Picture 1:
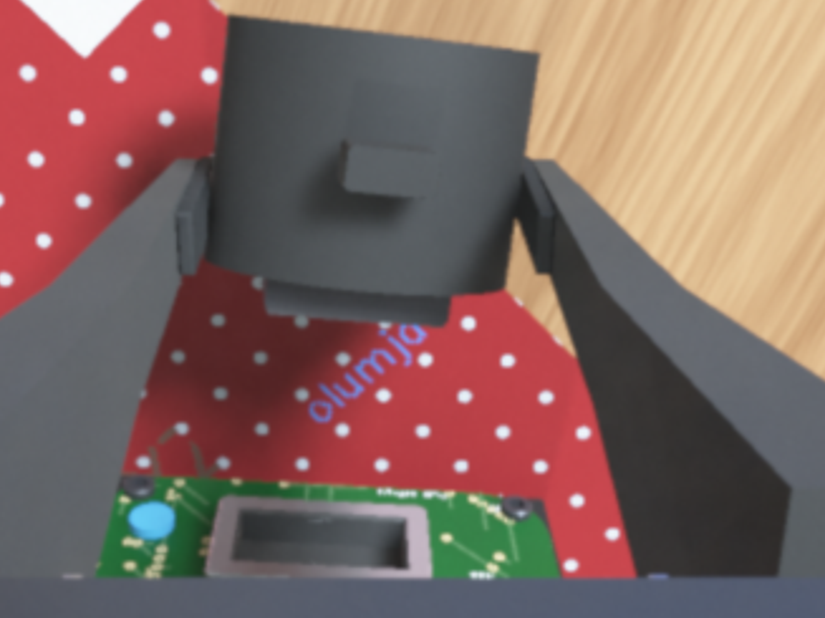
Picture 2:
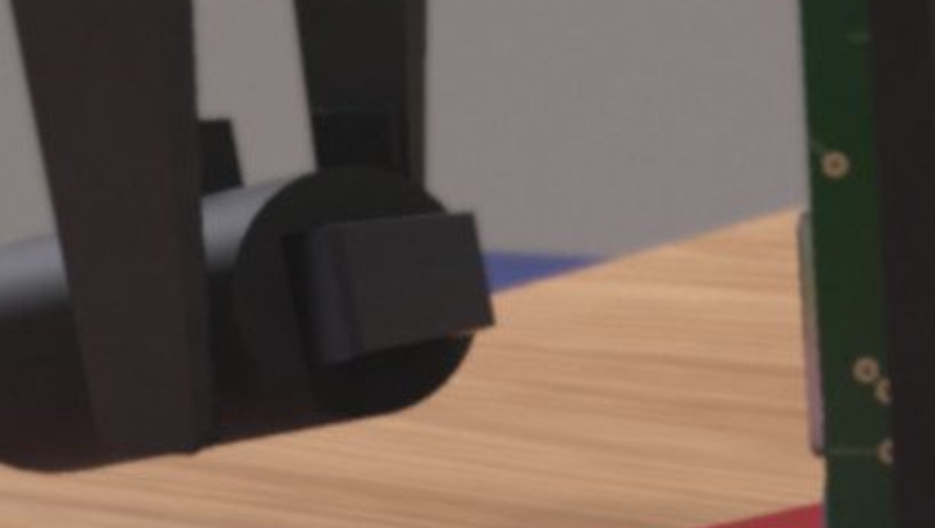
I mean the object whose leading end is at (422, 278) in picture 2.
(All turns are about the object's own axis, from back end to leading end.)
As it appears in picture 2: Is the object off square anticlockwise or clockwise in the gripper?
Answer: clockwise

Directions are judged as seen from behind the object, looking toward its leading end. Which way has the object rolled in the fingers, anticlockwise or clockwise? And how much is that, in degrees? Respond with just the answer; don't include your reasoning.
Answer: anticlockwise, 8 degrees

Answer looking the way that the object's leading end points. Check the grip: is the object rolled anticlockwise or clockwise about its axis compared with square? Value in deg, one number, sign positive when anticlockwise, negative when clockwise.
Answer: 8

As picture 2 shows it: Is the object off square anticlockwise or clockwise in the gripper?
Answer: clockwise
